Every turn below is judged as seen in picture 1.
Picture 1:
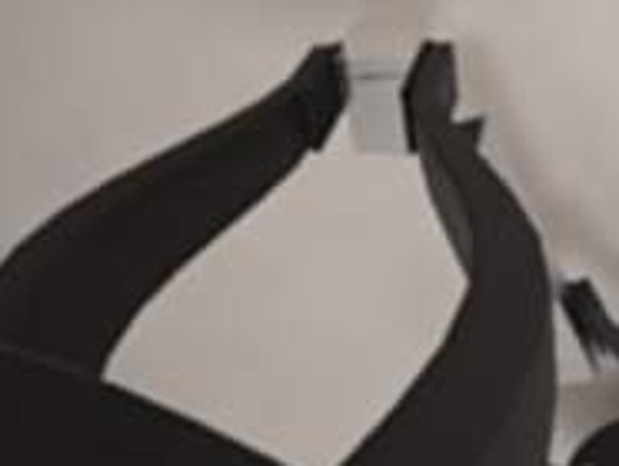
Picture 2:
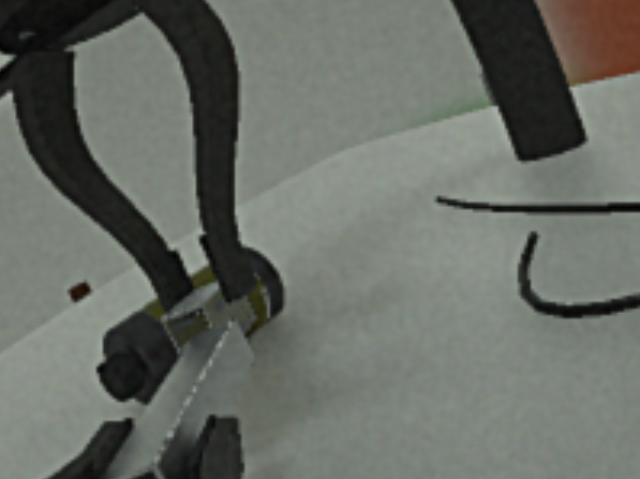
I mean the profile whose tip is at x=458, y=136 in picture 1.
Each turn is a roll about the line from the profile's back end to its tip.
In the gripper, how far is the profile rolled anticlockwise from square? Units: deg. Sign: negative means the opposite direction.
-21

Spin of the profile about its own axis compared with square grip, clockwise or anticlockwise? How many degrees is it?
21° clockwise
